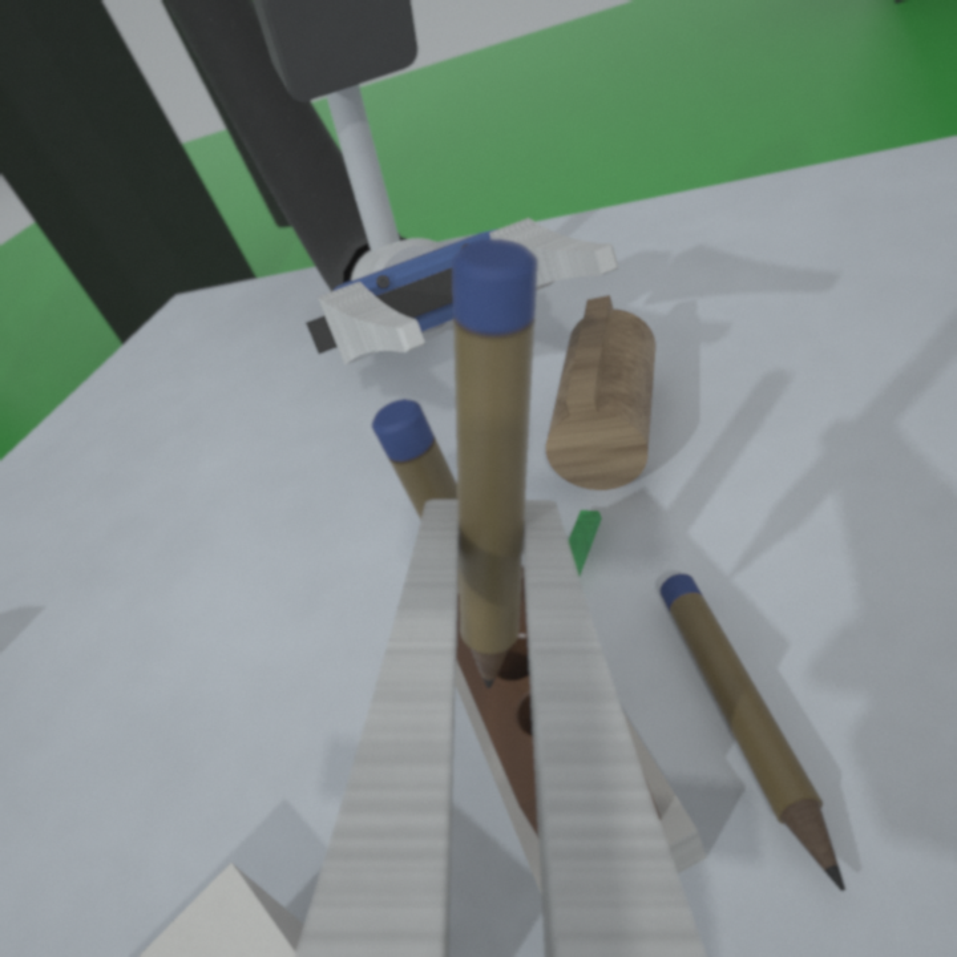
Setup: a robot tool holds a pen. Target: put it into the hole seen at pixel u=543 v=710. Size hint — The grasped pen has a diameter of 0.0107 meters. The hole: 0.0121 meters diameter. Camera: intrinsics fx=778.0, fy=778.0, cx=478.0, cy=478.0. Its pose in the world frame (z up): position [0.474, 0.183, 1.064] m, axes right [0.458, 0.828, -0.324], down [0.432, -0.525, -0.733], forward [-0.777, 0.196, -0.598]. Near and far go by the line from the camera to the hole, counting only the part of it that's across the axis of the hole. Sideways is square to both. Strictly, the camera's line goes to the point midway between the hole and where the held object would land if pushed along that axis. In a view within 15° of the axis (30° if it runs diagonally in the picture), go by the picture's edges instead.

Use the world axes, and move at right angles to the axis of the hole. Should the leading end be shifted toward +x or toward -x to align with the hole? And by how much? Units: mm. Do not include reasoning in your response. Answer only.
0.4 mm +x

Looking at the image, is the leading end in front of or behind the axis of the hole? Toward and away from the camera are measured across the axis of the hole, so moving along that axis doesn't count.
In front

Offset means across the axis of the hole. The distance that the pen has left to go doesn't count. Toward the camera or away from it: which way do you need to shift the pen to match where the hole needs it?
Away

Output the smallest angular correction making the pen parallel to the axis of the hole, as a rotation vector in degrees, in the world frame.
[16, -10, 0]

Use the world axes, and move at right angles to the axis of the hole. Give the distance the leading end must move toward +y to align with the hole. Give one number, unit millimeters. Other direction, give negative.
7.8

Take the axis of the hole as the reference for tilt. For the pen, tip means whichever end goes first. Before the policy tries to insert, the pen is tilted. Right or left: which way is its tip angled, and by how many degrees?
Left, 17 degrees

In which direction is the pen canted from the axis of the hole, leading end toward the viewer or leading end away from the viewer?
Away

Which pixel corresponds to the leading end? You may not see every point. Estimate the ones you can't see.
[488, 686]

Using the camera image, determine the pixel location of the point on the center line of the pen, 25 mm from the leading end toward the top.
[490, 603]

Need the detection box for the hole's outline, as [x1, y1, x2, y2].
[516, 685, 571, 735]

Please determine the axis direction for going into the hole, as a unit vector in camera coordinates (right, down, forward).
[0.32, 0.73, 0.60]

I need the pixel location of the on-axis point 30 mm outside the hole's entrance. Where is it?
[500, 622]

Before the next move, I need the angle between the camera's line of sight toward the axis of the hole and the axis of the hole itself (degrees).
36

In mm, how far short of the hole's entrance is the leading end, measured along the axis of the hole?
16.3 mm

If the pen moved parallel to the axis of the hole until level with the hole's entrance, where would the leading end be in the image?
[513, 730]

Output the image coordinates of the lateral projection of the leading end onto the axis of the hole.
[521, 665]

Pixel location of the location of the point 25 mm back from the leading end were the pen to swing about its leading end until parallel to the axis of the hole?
[445, 606]
